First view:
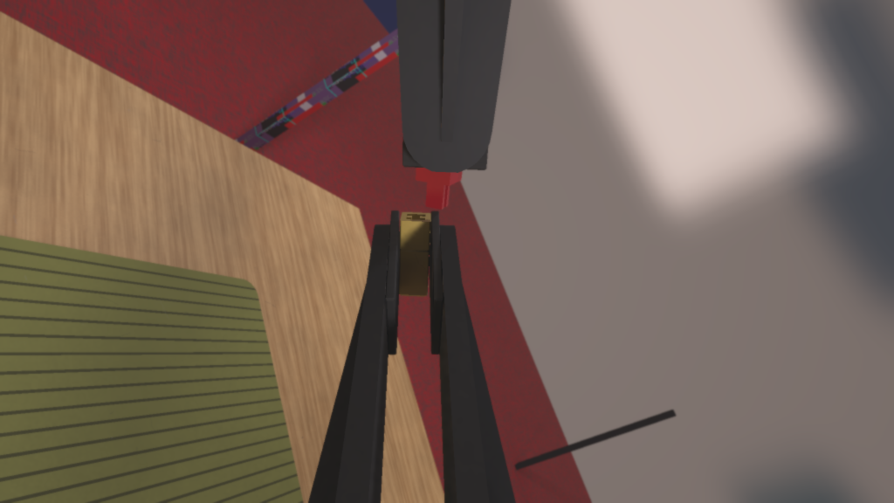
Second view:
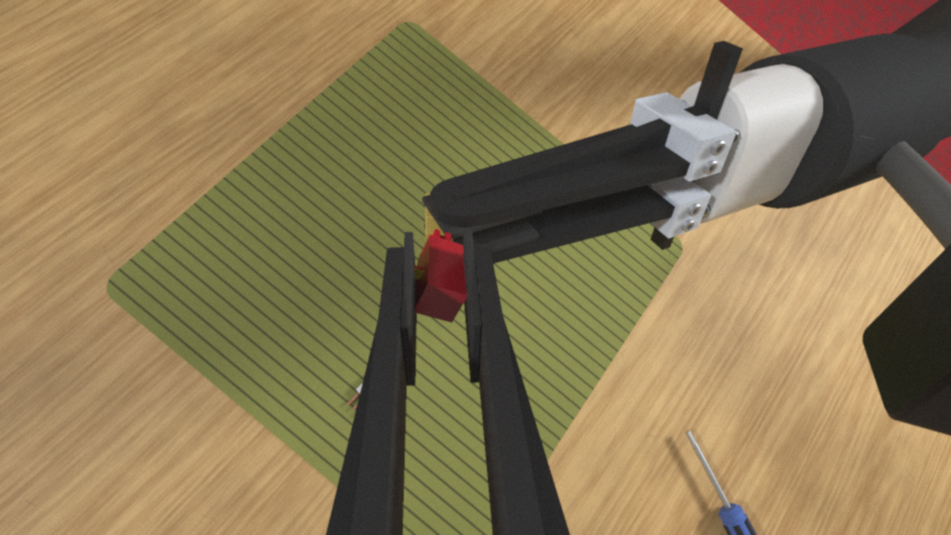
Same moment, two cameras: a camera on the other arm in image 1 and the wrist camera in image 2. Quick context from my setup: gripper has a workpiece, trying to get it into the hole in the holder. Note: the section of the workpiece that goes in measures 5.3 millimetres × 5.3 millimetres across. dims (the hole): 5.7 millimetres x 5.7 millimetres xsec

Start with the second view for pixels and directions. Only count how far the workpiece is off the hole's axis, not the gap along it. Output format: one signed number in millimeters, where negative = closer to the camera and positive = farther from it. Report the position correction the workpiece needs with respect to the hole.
6

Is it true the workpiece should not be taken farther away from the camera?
No

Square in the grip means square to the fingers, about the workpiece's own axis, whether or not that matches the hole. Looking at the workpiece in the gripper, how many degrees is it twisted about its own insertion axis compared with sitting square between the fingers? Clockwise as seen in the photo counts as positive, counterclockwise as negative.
23°

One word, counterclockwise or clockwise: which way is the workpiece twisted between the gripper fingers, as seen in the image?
clockwise

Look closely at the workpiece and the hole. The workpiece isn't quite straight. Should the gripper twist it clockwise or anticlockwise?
anticlockwise

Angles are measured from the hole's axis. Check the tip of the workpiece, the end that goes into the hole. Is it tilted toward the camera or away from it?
Away from it

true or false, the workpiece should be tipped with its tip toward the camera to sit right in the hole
true

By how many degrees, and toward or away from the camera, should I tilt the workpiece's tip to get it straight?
2 degrees, toward the camera.
